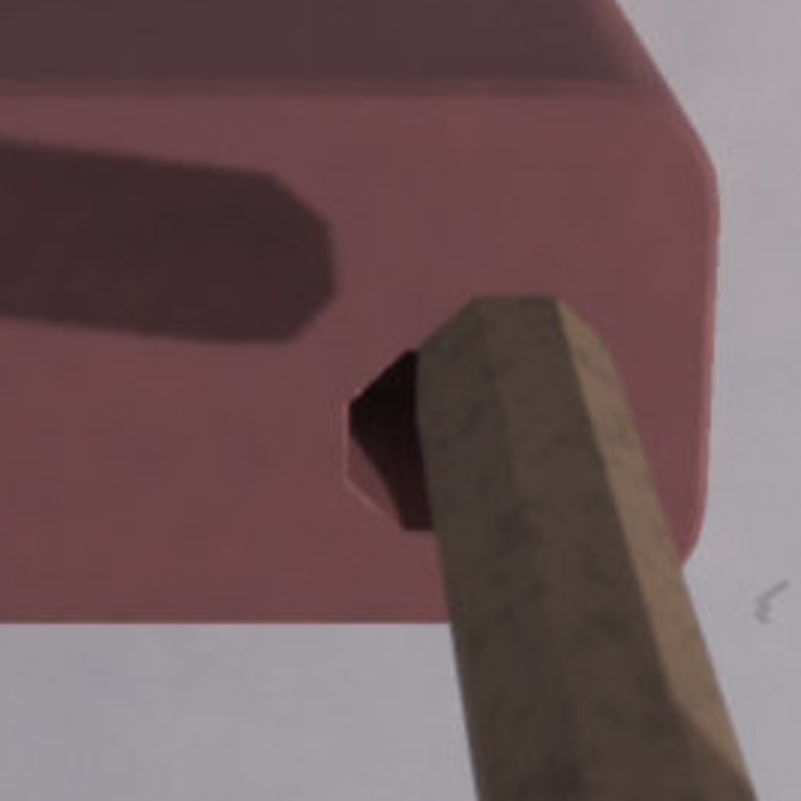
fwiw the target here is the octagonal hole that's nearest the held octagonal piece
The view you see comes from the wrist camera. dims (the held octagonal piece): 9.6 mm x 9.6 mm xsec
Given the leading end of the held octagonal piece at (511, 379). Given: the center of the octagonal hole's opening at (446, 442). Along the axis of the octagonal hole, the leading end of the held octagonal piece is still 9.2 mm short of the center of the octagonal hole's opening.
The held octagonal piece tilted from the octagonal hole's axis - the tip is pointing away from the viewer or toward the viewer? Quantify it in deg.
4° toward

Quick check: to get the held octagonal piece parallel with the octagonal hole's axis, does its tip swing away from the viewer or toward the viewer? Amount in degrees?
4° away

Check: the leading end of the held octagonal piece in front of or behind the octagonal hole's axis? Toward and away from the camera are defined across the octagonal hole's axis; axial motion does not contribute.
in front

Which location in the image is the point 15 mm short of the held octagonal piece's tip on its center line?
(556, 566)

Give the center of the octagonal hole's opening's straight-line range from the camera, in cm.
12.4 cm

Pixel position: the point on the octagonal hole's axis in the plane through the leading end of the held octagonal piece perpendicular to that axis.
(464, 532)

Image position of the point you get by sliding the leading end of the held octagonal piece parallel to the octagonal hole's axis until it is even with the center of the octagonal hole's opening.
(489, 301)

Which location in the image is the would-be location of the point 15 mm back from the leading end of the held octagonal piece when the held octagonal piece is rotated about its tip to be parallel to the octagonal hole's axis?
(556, 542)
